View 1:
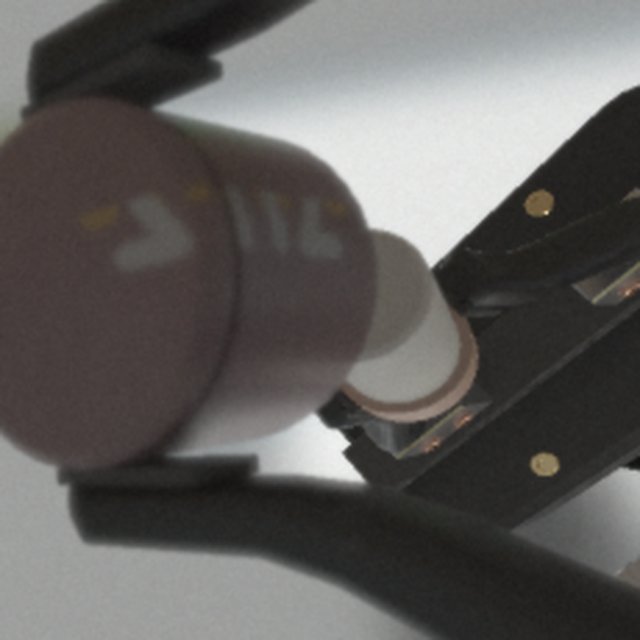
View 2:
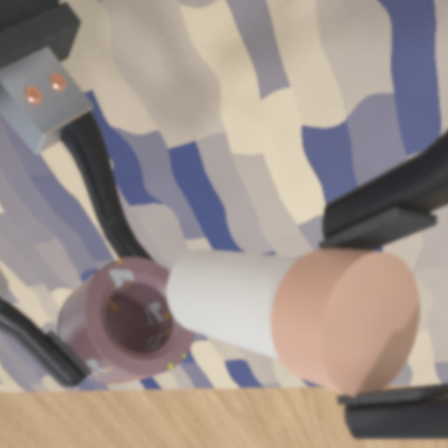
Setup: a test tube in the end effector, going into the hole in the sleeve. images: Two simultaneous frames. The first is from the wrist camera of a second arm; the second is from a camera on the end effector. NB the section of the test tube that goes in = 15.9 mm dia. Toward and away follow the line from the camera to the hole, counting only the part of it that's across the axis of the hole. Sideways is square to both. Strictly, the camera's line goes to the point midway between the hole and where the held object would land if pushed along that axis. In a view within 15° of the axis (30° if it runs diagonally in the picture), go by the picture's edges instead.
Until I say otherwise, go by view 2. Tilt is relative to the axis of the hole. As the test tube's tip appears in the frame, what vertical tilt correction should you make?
Tip tilted down
